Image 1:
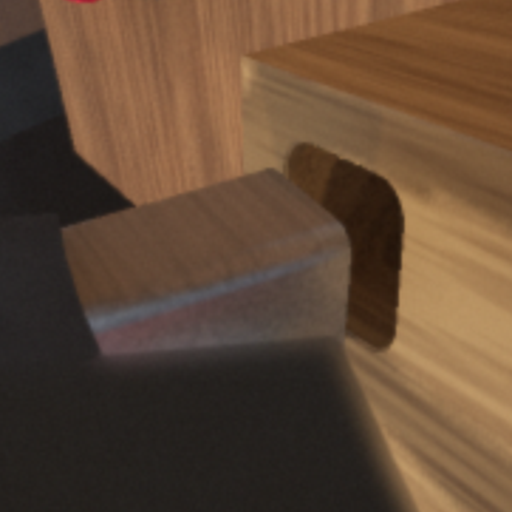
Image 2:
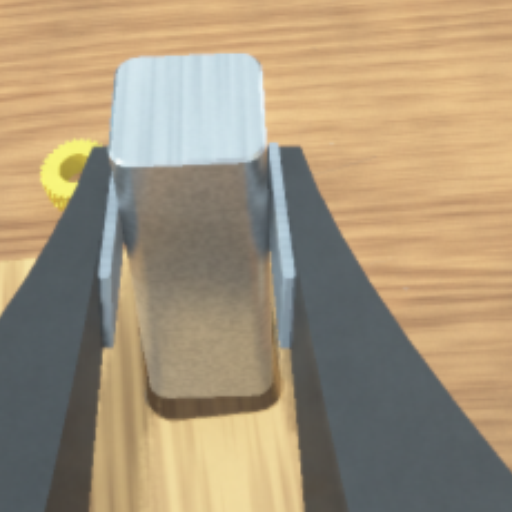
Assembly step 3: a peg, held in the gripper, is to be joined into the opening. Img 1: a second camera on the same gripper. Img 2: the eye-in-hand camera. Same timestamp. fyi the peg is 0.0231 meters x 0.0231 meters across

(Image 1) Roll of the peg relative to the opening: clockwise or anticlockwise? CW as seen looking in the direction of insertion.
clockwise
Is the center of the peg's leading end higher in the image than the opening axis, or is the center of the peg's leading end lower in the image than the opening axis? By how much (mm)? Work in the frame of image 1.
lower, 1 mm
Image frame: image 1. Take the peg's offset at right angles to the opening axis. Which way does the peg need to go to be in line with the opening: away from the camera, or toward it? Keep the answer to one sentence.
It needs to go away from the camera.
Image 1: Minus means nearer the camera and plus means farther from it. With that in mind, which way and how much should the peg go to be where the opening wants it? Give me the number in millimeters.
+2 mm
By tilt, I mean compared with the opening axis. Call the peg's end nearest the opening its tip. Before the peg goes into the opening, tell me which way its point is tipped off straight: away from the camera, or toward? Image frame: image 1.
Toward
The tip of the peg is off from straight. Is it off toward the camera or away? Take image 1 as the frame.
toward
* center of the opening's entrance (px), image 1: [337, 246]
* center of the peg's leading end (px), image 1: [305, 264]
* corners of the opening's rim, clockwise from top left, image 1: [285, 135], [404, 188], [391, 362], [285, 290]
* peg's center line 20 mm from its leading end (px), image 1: [177, 304]
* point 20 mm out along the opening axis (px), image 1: [219, 285]
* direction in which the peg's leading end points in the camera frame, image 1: [0.93, -0.30, 0.19]
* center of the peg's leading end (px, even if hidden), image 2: [211, 343]
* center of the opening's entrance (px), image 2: [210, 350]
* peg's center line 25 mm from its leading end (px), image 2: [203, 265]
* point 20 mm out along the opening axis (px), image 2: [209, 300]
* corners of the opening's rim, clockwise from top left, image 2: [139, 298], [266, 286], [286, 407], [148, 421]
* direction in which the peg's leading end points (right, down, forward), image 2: [0.06, 0.73, 0.68]
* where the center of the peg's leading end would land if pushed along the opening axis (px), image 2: [211, 359]
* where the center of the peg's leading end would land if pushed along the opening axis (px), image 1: [345, 250]
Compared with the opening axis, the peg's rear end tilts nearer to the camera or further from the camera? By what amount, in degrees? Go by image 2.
further, 4.9 degrees
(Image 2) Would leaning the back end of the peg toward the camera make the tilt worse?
No
